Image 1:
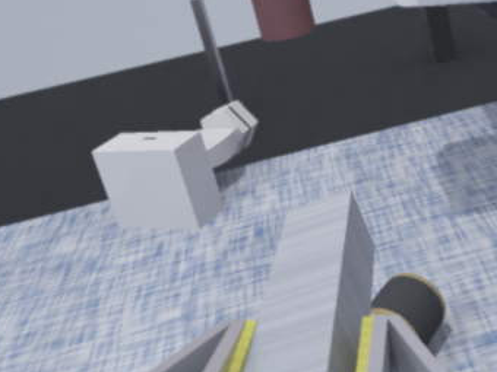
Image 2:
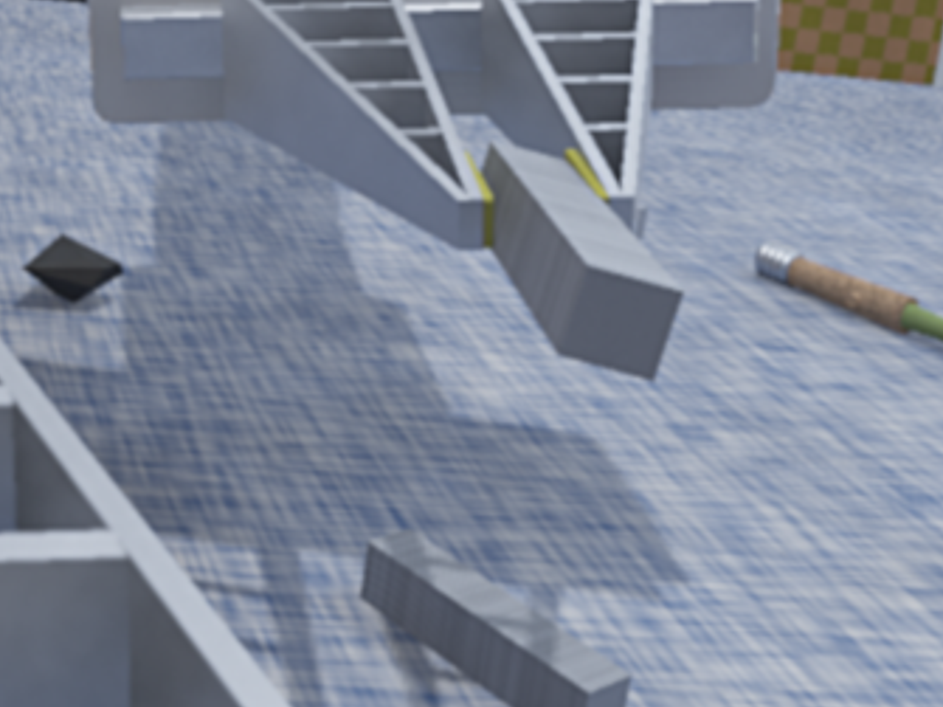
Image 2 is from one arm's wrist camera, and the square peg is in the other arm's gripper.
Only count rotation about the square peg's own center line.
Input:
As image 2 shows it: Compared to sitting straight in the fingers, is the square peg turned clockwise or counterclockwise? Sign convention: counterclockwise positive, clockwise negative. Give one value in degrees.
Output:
-18

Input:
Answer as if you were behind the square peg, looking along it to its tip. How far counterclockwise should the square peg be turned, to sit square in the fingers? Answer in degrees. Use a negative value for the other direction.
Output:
-18

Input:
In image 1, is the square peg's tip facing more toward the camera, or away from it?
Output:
away

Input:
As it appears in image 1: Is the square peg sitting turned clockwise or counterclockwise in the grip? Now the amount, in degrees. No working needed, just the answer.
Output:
counterclockwise, 18°
